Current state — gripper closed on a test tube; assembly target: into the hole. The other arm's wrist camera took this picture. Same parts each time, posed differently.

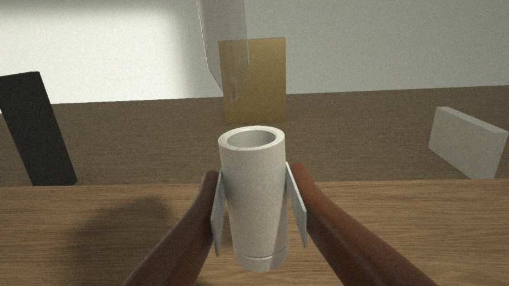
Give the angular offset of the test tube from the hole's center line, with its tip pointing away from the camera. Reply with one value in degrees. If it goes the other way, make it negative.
4

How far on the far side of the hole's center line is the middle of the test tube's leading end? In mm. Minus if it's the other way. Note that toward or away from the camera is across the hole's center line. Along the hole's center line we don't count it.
14.8

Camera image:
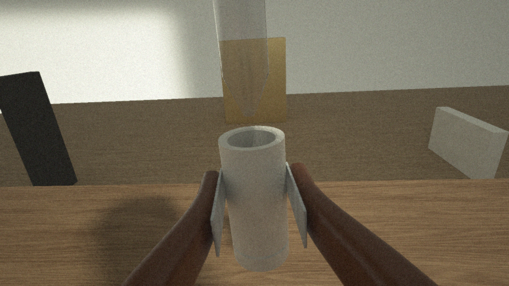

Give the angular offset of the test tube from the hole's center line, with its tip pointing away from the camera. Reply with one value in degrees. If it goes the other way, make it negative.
0

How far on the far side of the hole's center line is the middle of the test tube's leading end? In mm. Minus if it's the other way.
0.0

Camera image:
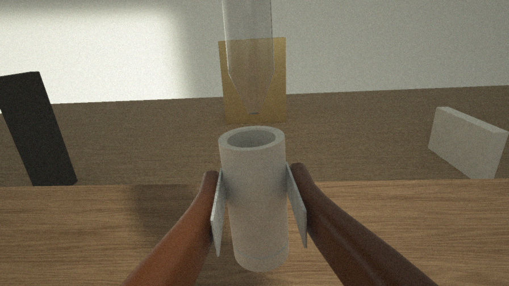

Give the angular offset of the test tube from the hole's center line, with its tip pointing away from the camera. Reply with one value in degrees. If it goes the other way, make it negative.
-8

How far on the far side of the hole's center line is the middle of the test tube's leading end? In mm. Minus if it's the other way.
0.3

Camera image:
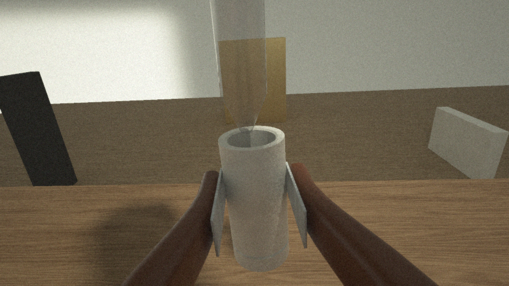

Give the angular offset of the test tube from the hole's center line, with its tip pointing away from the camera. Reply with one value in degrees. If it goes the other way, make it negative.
4

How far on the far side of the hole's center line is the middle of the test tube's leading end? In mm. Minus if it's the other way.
-0.9

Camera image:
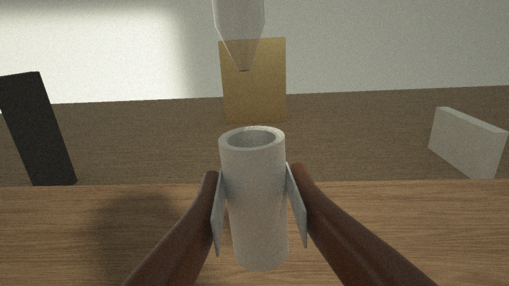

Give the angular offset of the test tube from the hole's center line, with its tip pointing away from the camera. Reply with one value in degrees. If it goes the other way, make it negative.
0

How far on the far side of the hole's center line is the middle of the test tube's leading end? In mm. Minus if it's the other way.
0.7

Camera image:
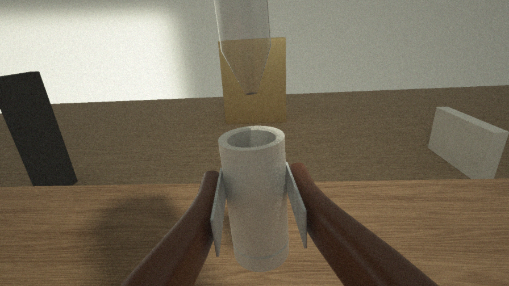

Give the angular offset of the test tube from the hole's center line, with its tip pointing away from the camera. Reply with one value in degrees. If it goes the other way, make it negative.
-2

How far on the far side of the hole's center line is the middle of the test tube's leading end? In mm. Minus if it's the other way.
-3.6

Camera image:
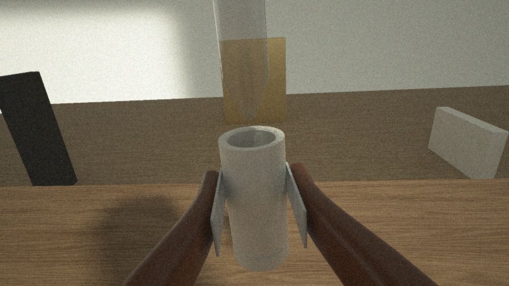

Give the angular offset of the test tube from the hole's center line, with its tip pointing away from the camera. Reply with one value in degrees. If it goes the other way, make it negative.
0

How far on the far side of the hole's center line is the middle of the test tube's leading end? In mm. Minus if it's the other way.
0.0

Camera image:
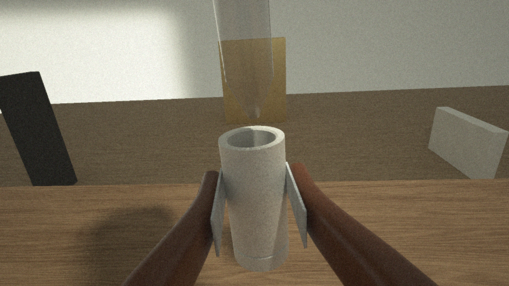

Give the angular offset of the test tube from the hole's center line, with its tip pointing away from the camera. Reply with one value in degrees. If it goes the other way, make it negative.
9

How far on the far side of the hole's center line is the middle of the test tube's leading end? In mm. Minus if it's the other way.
-0.8
